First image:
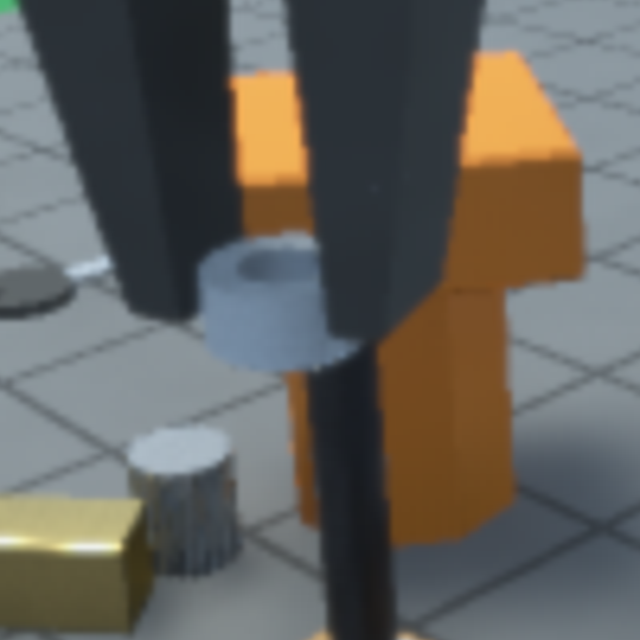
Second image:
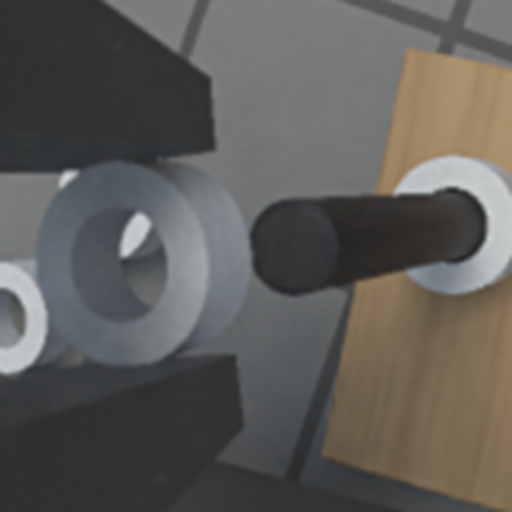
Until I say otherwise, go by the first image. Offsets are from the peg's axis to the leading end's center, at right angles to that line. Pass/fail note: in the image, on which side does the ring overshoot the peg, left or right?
Left

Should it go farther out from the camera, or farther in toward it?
Farther out from the camera, 10.5 mm.

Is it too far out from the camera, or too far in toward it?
Too far in toward the camera, 10.5 mm.
